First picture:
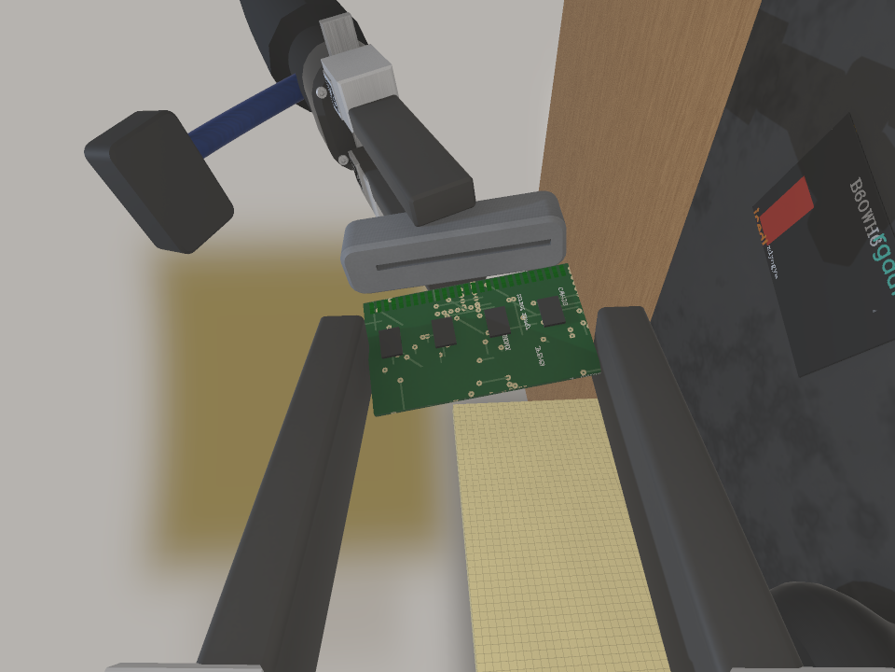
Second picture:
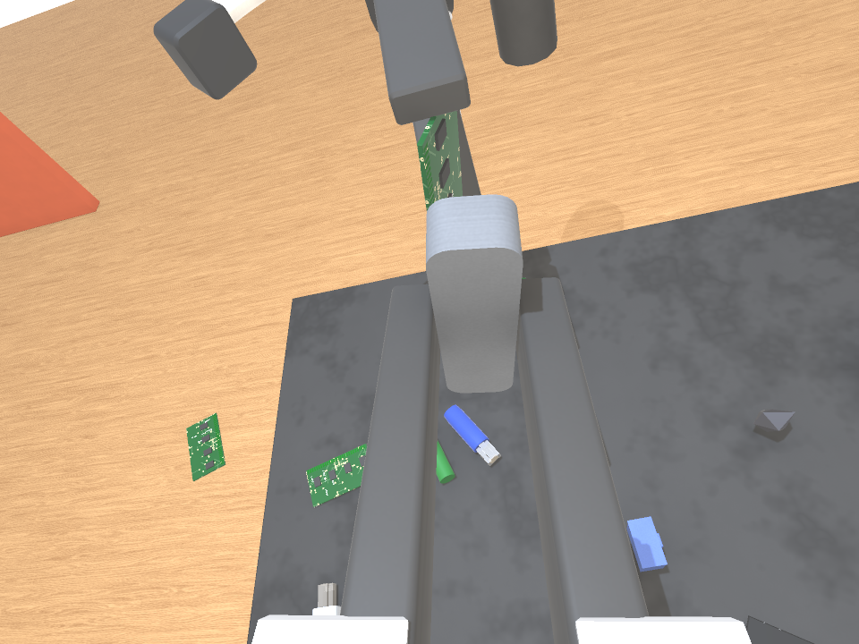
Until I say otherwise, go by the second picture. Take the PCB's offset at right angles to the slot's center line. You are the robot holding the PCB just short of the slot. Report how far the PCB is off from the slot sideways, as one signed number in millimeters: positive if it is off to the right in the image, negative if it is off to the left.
-11.7 mm
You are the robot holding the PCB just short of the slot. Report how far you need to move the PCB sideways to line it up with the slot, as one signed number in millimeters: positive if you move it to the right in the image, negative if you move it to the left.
+11.7 mm
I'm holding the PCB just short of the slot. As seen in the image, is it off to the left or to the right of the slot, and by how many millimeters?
To the left, 11.7 mm
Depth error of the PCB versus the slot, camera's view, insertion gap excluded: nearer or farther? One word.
farther
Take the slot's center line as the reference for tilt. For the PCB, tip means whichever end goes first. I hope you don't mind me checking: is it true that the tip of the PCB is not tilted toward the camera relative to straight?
No
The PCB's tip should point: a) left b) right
b
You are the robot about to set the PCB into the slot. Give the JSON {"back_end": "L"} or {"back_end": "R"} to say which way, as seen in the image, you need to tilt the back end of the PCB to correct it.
{"back_end": "L"}
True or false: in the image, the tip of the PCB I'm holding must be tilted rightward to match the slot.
True
